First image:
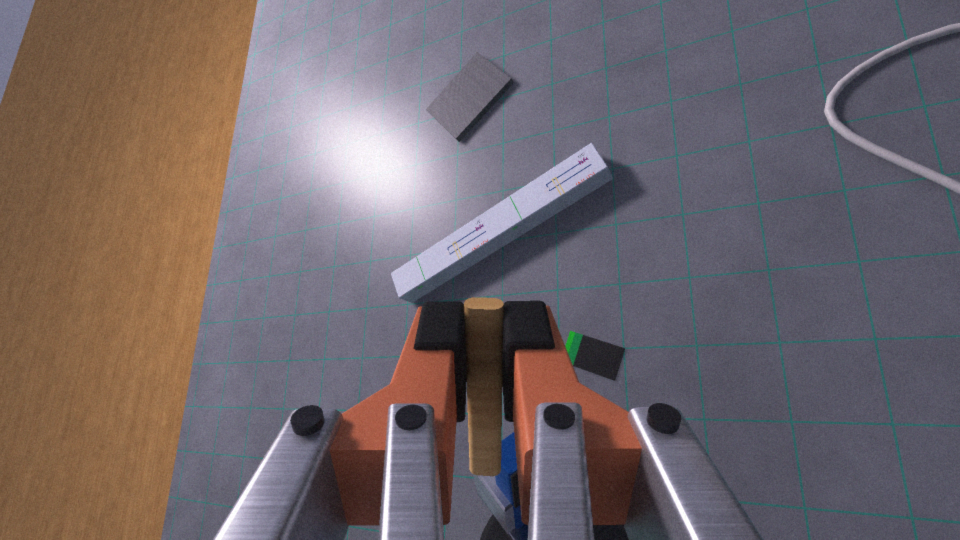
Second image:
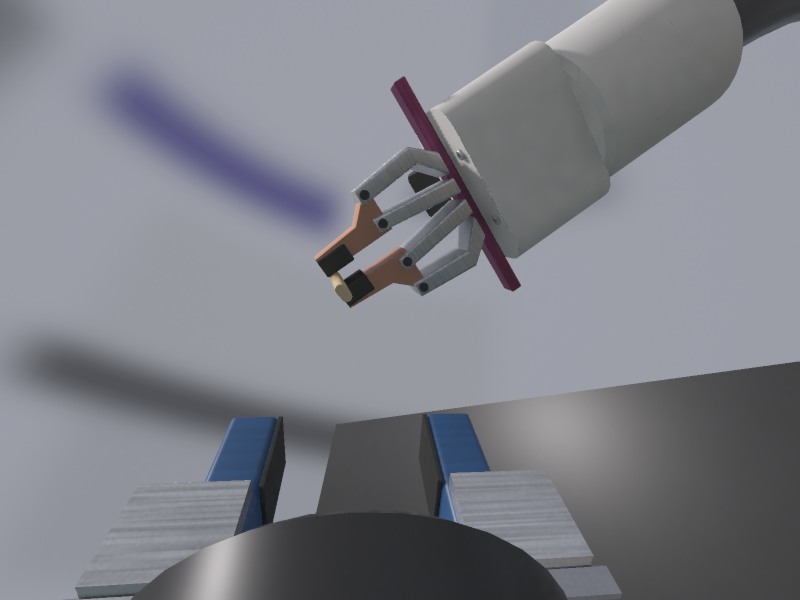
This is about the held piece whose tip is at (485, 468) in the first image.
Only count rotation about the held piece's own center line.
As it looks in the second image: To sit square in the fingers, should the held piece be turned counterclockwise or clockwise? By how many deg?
clockwise, 5°
